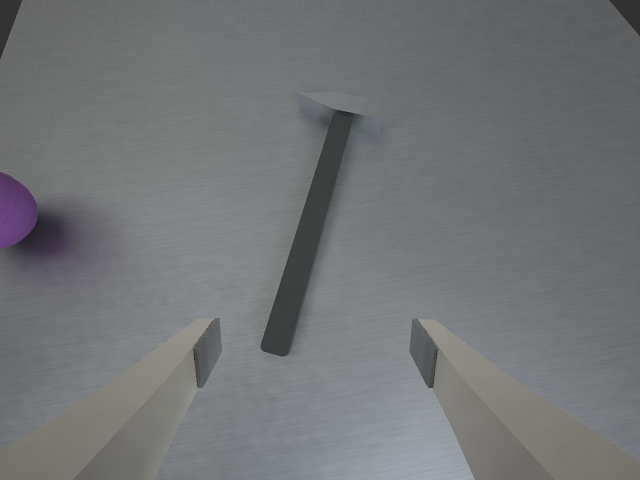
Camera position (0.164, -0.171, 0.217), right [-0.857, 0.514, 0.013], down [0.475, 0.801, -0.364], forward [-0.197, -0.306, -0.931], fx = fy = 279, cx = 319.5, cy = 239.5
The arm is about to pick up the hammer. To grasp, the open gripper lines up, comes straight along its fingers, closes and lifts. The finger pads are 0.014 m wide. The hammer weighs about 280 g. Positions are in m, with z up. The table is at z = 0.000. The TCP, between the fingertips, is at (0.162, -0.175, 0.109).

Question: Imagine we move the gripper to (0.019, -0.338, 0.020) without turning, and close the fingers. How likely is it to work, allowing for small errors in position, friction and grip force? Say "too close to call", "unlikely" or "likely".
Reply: unlikely

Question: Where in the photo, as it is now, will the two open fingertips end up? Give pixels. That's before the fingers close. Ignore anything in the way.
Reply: (321, 100) and (395, 101)
